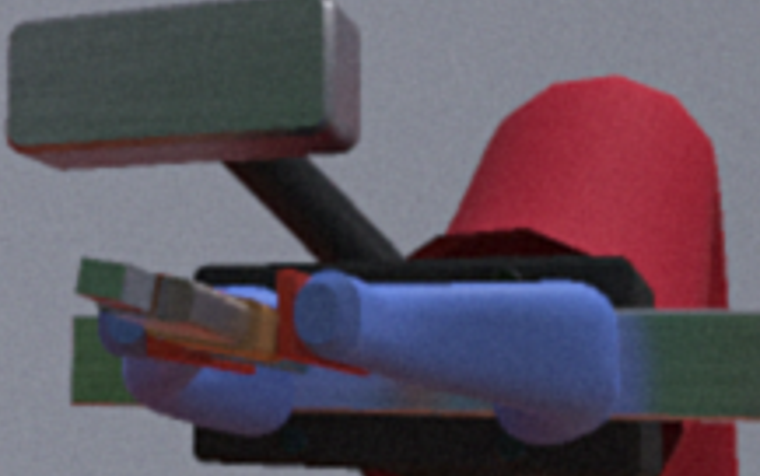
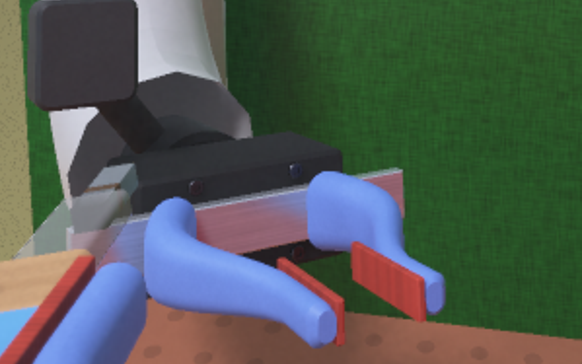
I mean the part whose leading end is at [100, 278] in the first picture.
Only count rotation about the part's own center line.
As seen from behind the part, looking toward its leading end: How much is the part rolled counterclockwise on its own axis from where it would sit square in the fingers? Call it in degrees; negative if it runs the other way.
10
